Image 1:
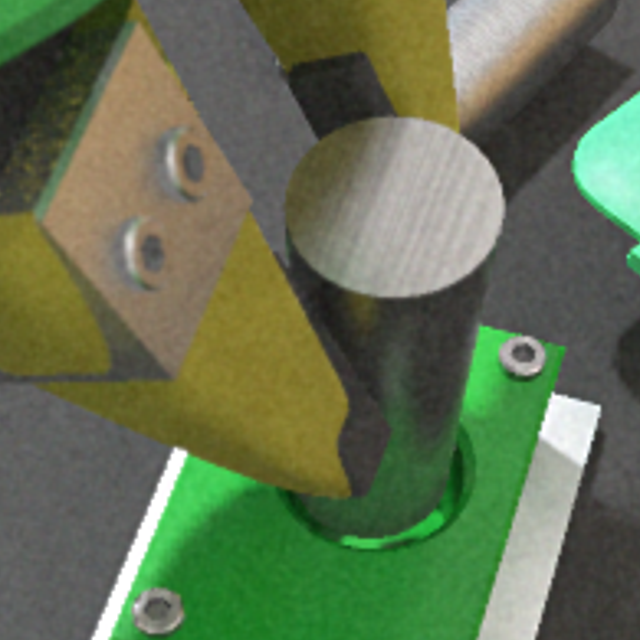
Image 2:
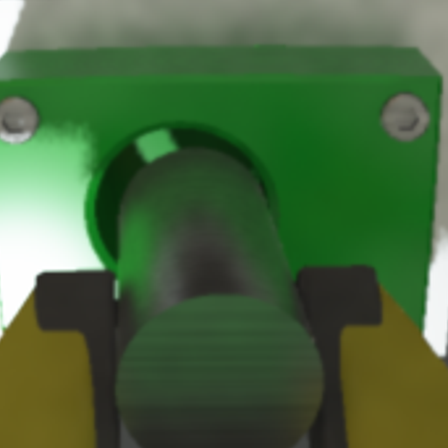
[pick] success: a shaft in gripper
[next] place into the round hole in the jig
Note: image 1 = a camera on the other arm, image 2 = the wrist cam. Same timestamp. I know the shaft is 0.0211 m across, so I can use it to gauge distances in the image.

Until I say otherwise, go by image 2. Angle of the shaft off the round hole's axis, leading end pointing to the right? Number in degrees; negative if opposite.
-4

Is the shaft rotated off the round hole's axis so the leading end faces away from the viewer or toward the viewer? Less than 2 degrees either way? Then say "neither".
neither

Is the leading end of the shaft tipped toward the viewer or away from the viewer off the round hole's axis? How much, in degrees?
Away, 1 degree

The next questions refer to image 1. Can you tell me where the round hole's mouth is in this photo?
(374, 463)

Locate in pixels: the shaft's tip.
(370, 469)

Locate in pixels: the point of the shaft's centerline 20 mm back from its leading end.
(377, 383)

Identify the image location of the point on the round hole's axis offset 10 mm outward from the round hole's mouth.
(379, 418)

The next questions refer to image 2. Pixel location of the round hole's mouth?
(181, 215)

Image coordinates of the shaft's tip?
(193, 218)

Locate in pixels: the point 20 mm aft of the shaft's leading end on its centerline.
(202, 274)

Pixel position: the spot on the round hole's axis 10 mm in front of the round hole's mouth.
(179, 241)

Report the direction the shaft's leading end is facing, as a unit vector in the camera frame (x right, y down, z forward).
[0.03, -0.46, 0.89]

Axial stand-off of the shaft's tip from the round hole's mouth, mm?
1.1 mm

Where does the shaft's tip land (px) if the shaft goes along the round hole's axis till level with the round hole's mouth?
(193, 216)

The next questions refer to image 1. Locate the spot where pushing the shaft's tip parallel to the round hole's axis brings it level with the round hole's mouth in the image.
(369, 473)
